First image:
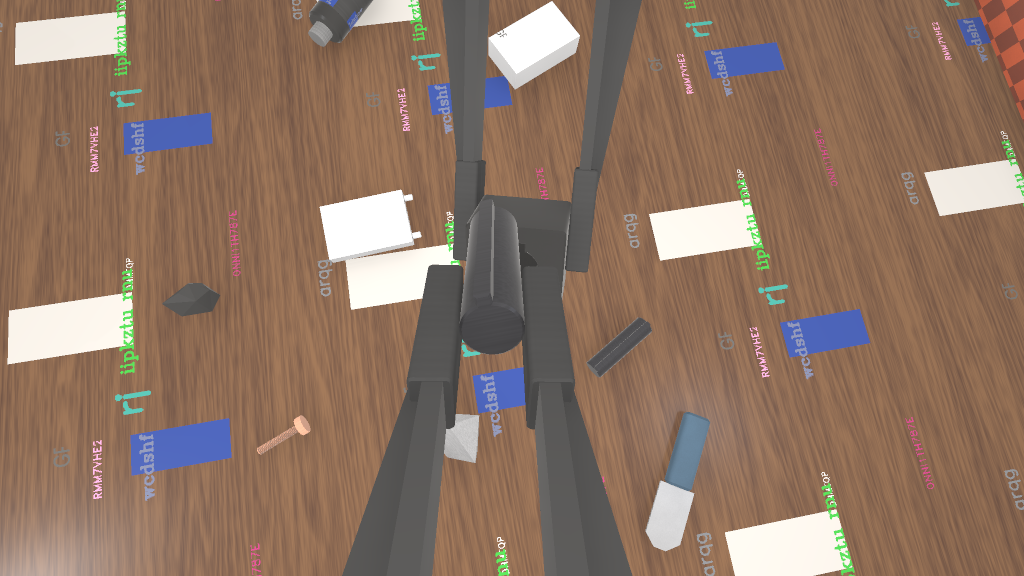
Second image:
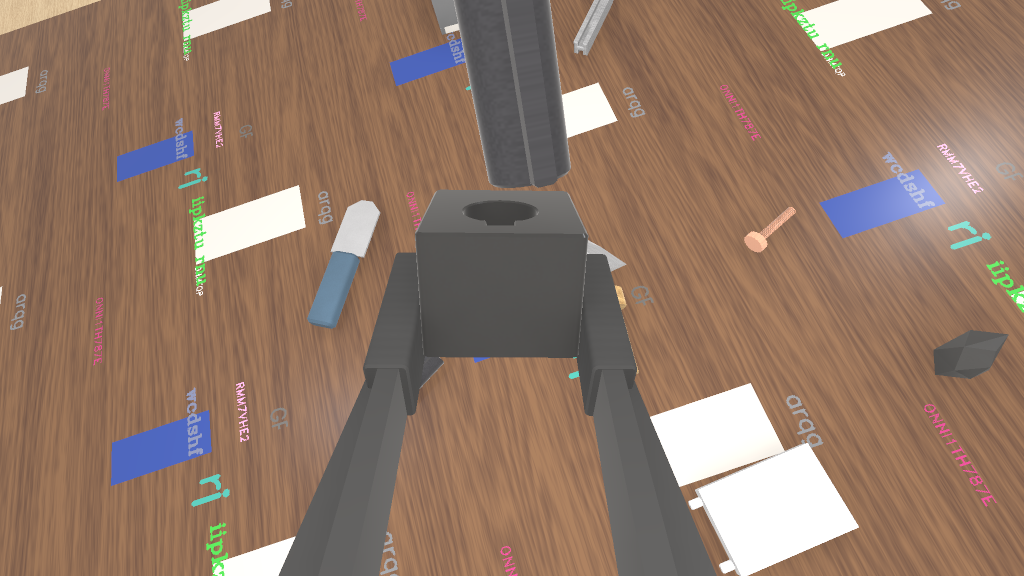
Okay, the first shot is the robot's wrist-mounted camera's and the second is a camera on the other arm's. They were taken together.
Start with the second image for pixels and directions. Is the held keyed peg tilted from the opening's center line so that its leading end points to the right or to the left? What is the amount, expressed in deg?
Right, 11 degrees
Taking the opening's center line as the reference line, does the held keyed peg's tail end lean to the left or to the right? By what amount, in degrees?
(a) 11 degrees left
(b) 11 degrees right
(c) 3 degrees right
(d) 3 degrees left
a
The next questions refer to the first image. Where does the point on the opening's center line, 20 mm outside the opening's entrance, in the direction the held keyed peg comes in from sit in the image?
x=506, y=297
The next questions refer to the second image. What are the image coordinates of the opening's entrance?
x=500, y=210
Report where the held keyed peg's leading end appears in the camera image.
x=530, y=177
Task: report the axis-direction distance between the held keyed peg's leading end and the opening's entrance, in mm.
13.5 mm
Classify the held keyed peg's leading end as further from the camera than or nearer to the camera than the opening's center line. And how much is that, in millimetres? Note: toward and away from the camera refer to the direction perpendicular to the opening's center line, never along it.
Nearer, 23.4 mm
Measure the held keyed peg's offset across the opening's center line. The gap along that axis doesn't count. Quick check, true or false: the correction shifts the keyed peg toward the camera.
False
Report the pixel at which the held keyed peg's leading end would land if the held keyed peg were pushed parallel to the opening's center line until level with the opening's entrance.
x=528, y=242
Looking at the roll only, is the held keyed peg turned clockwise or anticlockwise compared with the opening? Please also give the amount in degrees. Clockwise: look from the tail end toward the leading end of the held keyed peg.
Anticlockwise, 13 degrees
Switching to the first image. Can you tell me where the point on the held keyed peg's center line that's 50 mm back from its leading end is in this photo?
x=492, y=311
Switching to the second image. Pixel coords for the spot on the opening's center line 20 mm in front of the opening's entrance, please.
x=500, y=126
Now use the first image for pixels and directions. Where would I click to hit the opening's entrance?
x=515, y=270
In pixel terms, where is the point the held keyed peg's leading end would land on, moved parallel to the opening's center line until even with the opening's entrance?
x=500, y=212
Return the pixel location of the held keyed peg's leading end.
x=493, y=227
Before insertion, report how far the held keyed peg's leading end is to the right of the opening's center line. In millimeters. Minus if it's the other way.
-13.0
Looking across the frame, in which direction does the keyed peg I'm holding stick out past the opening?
To the left.
